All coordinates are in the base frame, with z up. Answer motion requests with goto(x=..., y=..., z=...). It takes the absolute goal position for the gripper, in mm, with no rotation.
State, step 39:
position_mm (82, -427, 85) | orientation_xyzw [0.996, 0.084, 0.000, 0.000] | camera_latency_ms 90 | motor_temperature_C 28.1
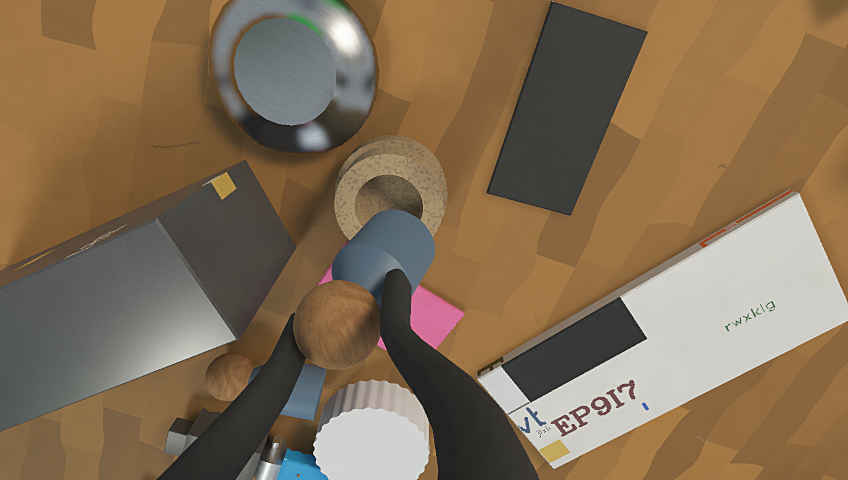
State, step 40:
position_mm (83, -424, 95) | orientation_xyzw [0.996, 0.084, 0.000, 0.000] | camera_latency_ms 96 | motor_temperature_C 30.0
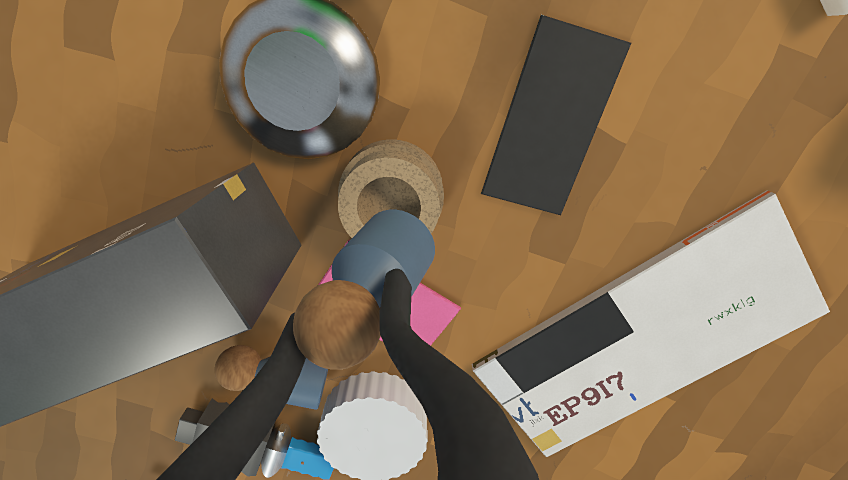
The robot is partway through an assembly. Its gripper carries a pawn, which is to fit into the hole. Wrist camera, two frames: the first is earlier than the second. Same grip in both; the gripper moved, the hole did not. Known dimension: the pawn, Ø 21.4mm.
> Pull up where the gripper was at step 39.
(82, -427, 85)

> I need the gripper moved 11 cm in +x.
goto(x=193, y=-424, z=95)
